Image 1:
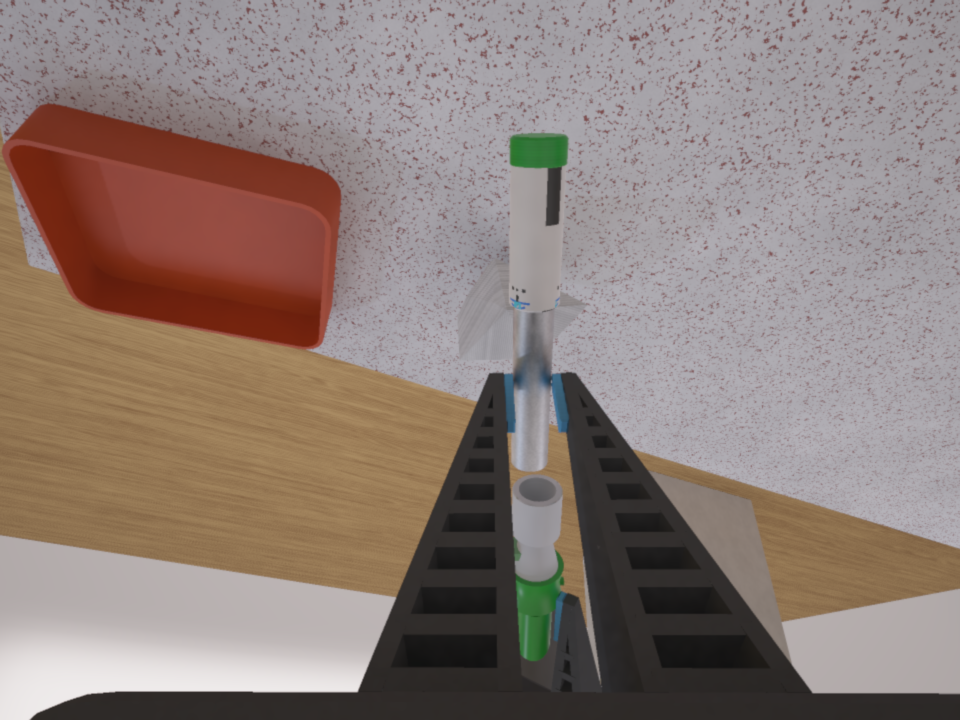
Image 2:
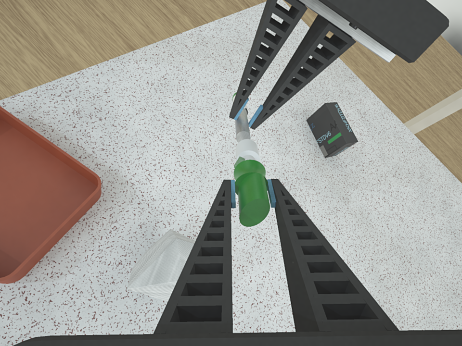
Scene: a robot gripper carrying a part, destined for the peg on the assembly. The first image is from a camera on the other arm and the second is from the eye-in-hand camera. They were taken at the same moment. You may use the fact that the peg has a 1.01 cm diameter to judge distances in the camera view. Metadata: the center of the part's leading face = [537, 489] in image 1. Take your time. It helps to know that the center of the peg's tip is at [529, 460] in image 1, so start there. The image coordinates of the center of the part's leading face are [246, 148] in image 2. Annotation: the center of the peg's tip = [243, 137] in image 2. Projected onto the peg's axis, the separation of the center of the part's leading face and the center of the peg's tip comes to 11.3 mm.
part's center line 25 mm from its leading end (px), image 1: [534, 553]
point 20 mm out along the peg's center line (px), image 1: [527, 515]
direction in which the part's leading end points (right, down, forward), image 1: [-0.01, -0.90, -0.44]
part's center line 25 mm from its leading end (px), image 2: [249, 169]
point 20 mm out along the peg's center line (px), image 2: [244, 152]
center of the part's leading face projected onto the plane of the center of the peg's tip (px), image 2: [245, 141]
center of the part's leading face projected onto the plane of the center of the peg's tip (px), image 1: [538, 457]
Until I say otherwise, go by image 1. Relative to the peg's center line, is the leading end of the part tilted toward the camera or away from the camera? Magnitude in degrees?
0°
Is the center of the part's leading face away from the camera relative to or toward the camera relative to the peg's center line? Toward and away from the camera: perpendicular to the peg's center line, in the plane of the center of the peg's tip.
away
